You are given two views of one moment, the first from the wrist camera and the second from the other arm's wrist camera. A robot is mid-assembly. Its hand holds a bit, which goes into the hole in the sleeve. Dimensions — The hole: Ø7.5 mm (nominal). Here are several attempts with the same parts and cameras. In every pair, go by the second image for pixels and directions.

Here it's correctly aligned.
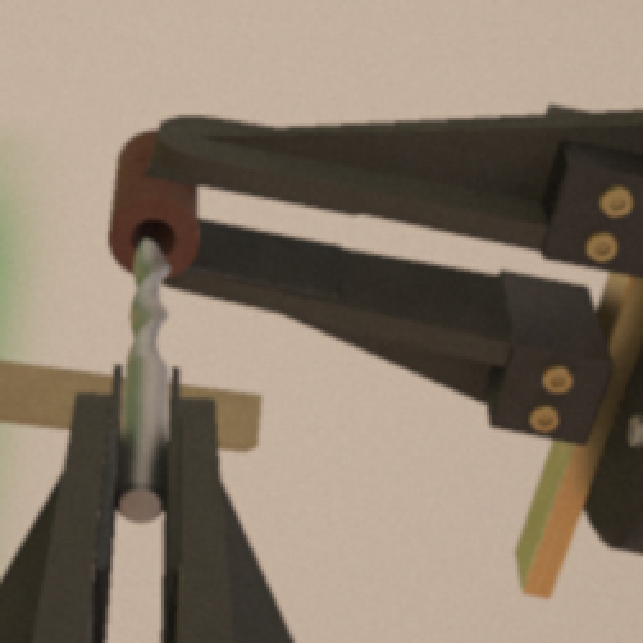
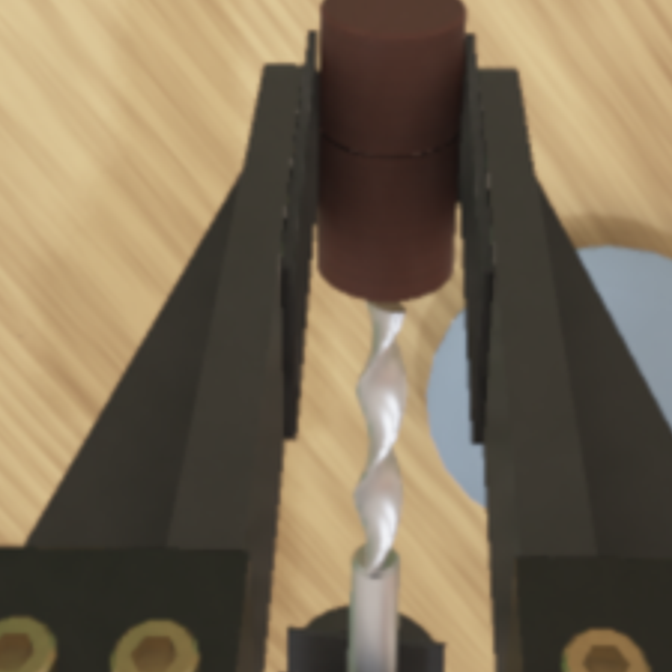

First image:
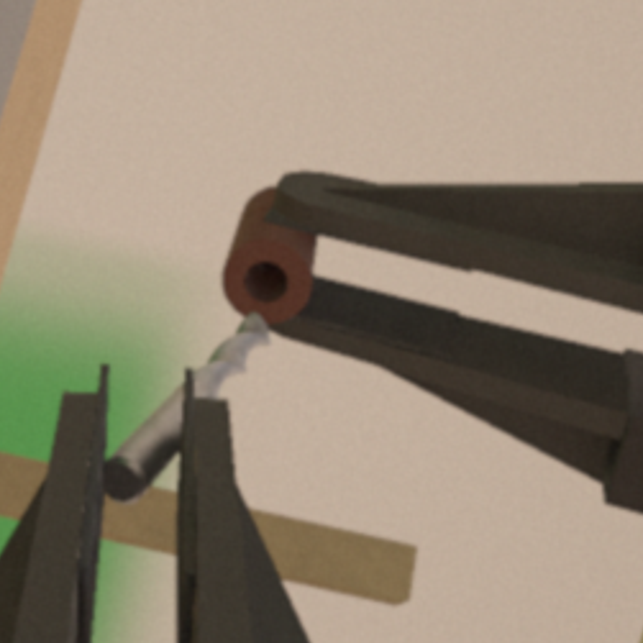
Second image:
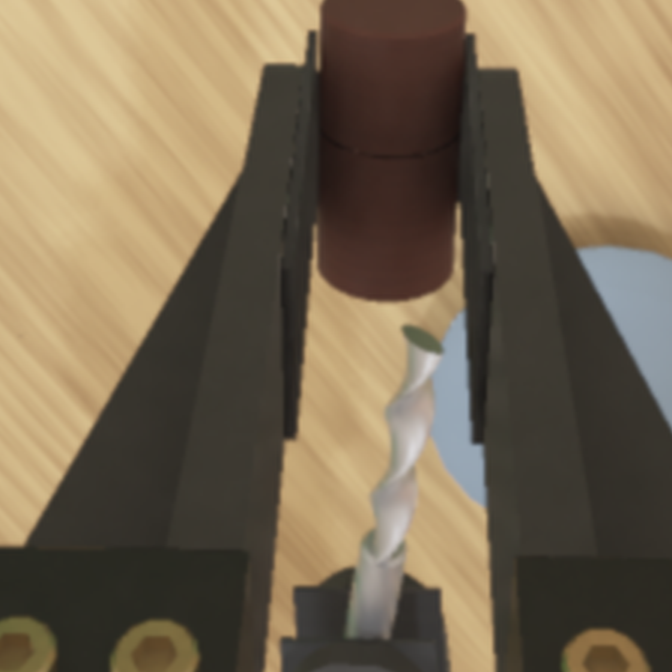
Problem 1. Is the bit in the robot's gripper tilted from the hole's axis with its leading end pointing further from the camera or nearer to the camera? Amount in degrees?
nearer, 10.3 degrees

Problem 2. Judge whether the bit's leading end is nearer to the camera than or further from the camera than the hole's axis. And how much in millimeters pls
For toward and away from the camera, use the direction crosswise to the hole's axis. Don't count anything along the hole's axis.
0 mm

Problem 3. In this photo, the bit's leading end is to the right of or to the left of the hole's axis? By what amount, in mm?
right, 4 mm

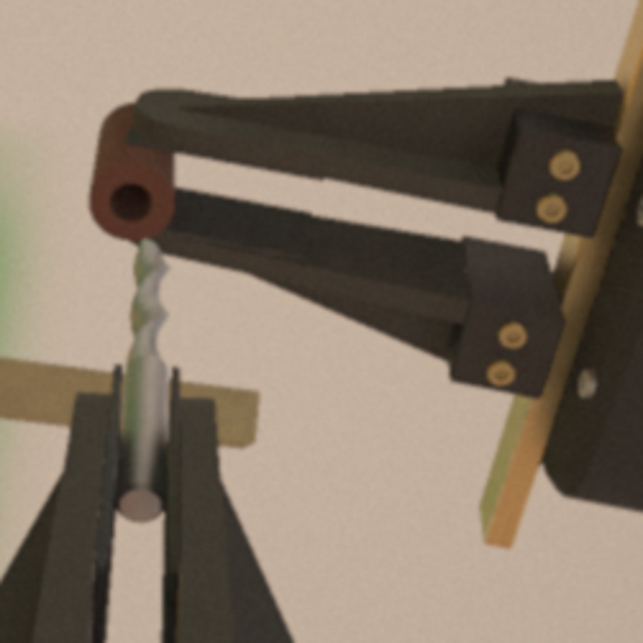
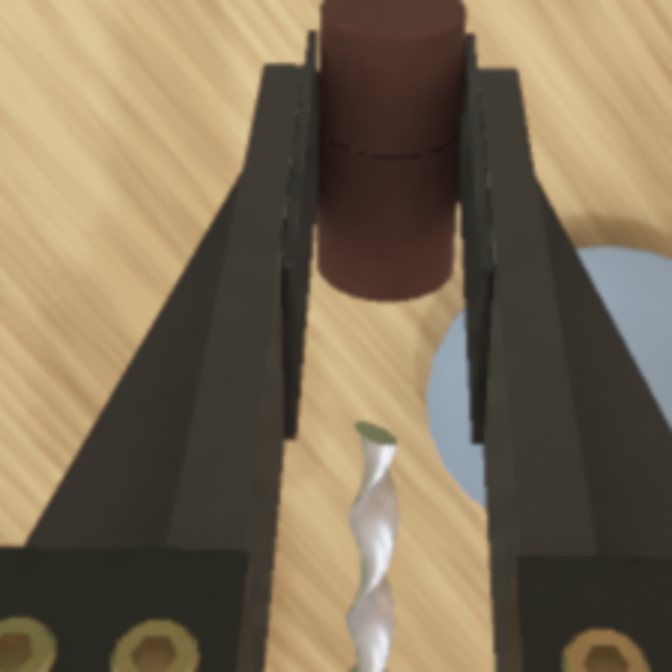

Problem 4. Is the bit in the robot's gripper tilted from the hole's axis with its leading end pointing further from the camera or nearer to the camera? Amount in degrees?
0.0 degrees

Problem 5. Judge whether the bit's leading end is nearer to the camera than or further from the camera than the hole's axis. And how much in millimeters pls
nearer, 4 mm

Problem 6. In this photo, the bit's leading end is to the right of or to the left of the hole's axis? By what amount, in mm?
0 mm
